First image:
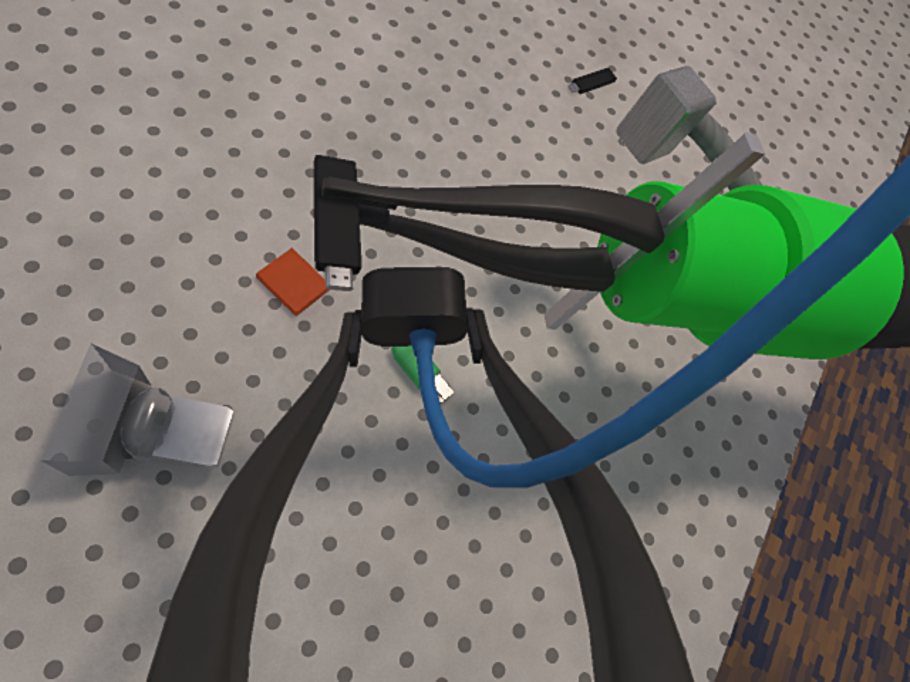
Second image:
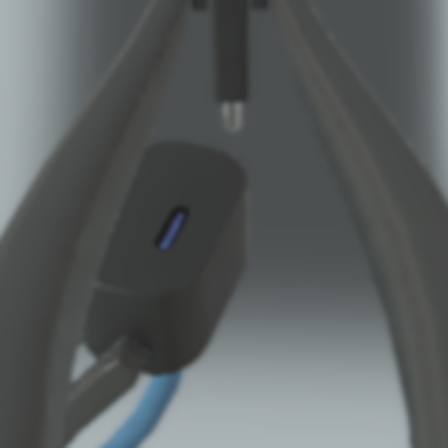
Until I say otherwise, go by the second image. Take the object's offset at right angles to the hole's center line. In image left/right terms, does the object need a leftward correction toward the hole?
Yes
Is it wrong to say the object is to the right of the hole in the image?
No
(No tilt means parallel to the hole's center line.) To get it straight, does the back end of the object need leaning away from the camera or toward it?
Toward the camera
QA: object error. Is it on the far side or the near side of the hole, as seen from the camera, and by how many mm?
Far side, 22.6 mm
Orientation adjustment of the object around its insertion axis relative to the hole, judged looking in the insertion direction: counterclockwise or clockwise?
clockwise
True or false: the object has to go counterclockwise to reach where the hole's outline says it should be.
False.
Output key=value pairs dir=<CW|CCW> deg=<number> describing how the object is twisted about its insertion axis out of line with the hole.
dir=CCW deg=19.4
